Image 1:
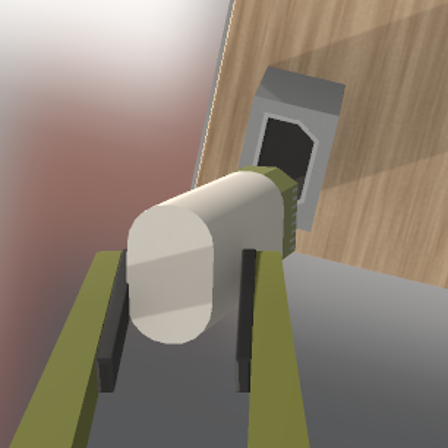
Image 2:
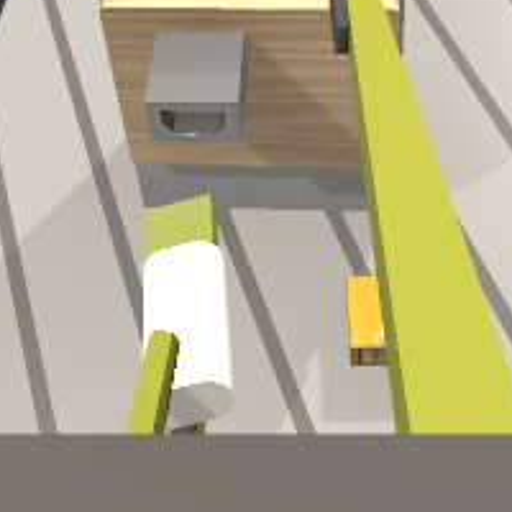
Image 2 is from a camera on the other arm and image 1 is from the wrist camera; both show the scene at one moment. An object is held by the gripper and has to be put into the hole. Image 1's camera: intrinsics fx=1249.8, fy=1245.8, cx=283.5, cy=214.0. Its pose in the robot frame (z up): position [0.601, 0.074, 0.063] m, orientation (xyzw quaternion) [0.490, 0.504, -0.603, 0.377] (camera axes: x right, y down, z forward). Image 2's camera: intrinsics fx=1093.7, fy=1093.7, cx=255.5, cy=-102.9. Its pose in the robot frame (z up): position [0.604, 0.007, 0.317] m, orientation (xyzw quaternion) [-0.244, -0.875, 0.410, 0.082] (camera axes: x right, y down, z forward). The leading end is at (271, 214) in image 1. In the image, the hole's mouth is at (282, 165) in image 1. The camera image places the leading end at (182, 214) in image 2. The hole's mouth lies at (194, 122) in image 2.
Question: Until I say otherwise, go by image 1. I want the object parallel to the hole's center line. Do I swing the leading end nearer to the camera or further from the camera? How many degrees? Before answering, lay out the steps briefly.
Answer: Leading end at (271, 214)
50 mm back along its center line: (184, 266)
If it were straight, that would be at (236, 330)
The difference has a component of 41.7 px nearer to the camera
At about 6.1 px/mm, that's 41.7 / 6.1 = 6.8 mm
Its tail end leans asin(6.8 / 50) = 8° that way, so its leading end points further from the camera
Answer: Nearer, 8°

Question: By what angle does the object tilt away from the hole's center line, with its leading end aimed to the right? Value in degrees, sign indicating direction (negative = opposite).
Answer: 12

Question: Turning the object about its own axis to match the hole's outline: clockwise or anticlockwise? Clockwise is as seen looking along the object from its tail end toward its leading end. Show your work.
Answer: Across its leading end, its midline runs from (269, 262) to (273, 167)
Matched to the hole, that would run from (260, 260) to (283, 168)
So it's rolled about 12° anticlockwise
Answer: Clockwise

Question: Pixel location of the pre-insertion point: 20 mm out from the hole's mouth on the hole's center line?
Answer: (272, 196)

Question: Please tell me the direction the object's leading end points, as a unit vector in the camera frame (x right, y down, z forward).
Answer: [0.25, -0.15, 0.96]

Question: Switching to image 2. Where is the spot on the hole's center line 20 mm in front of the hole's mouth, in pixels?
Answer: (186, 182)

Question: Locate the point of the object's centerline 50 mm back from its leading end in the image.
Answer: (187, 379)

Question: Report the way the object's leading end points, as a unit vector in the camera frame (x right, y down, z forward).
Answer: [-0.08, -0.49, 0.87]

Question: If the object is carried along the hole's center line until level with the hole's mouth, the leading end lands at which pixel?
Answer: (194, 124)

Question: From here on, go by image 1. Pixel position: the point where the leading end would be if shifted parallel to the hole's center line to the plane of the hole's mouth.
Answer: (286, 166)

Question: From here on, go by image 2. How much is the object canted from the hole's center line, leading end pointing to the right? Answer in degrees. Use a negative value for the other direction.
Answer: -7

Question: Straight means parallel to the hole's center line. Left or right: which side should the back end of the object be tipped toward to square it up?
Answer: Left
